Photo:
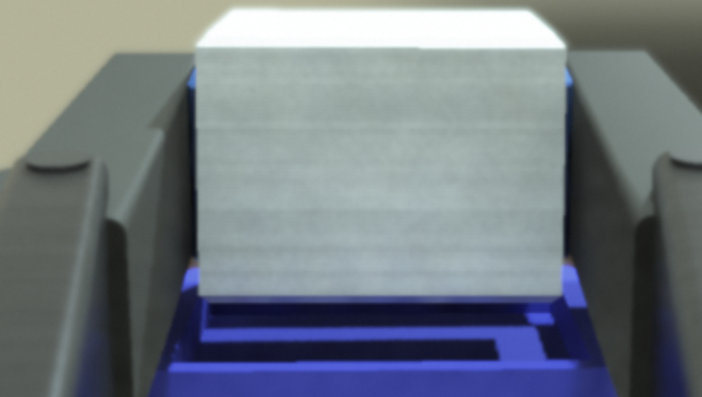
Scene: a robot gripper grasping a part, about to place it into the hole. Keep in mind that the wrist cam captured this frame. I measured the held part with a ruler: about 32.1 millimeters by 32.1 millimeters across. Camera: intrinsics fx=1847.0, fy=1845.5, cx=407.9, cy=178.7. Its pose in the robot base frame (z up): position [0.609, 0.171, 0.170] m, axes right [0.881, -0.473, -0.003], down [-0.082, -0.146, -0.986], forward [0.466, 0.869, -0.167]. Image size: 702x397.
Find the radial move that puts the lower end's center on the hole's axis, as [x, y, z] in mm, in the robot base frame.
[-1.3, -2.6, 0.0]

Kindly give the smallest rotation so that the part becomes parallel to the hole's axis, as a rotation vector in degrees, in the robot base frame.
[0, -1, 0]

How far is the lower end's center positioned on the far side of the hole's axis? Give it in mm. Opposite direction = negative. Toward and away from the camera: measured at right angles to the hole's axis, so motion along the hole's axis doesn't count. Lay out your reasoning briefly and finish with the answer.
Lower end at (380, 267), hole at (381, 311)
Gap along the axis ≈ 3.8 mm
Pushed straight in, it lands at (380, 304)
Its miss has a component of 7.0 px away from the camera
Scale that way ≈ 2.44 px/mm
Offset = 7.0 / 2.44 = 2.9 mm
Answer: 2.9

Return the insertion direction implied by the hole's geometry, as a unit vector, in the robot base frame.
[0.00, 0.00, -1.00]

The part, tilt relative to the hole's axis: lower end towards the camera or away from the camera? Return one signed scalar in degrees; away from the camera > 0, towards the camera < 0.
-1

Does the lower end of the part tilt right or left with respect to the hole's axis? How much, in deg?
0°

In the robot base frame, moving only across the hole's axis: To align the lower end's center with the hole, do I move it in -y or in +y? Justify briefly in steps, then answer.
Move right ≈ 0.1 mm, along [0.89, -0.46, 0.00]
Move away from the camera ≈ -2.9 mm, along [0.46, 0.89, 0.00]
y: 0.1 × -0.46 + -2.9 × 0.89 = -2.6 mm
Answer: -y

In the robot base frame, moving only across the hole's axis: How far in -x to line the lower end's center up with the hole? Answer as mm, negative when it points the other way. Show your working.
Move right ≈ 0.1 mm, along [0.89, -0.46, 0.00]
Move away from the camera ≈ -2.9 mm, along [0.46, 0.89, 0.00]
x: 0.1 × 0.89 + -2.9 × 0.46 = -1.2 mm
Answer: 1.2
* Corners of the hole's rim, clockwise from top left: (208, 272), (553, 269), (592, 360), (170, 363)
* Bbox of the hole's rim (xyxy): [170, 269, 592, 363]
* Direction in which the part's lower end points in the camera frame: [0.00, 0.99, 0.16]
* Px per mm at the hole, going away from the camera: 2.5
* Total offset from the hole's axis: 2.9 mm
